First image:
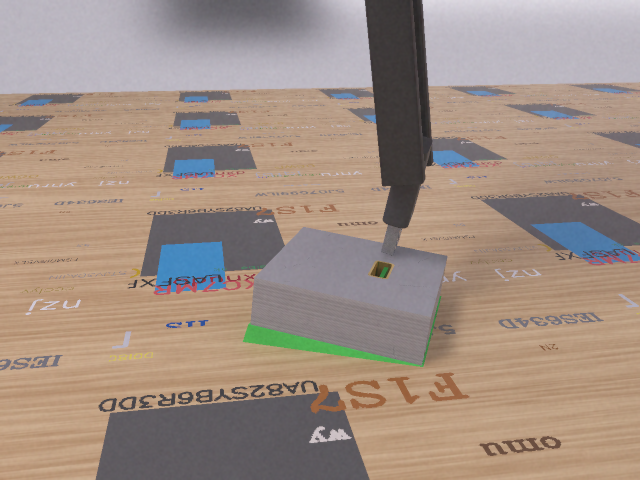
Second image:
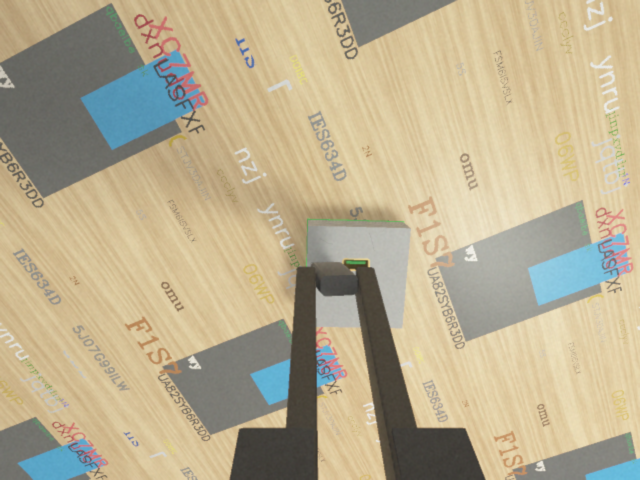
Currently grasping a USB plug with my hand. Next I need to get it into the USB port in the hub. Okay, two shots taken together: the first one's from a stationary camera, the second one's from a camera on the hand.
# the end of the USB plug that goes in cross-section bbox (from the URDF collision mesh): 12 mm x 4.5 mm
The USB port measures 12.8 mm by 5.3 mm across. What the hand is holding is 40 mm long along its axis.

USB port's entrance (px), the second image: [355, 264]
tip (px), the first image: [390, 246]
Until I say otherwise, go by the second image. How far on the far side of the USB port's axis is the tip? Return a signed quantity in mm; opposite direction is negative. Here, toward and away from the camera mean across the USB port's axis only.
-4.0
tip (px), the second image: [322, 266]
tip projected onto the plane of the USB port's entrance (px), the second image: [322, 264]
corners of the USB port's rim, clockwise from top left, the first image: [377, 261], [392, 264], [385, 278], [369, 275]
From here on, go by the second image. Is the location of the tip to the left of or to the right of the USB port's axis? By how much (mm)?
left, 16.8 mm
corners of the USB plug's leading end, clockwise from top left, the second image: [310, 262], [333, 261], [333, 270], [310, 270]
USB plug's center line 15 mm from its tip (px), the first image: [399, 209]
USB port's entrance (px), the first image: [381, 269]
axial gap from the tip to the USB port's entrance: 2.1 mm
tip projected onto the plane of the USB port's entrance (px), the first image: [389, 251]
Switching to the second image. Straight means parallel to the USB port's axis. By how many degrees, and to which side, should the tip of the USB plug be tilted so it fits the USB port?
10° to the right
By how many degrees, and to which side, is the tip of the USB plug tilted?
10° to the left
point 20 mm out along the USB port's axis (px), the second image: [360, 277]
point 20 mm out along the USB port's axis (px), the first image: [390, 212]
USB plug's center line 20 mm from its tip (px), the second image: [330, 274]
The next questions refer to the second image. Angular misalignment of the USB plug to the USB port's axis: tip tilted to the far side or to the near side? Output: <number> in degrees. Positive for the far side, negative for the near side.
4
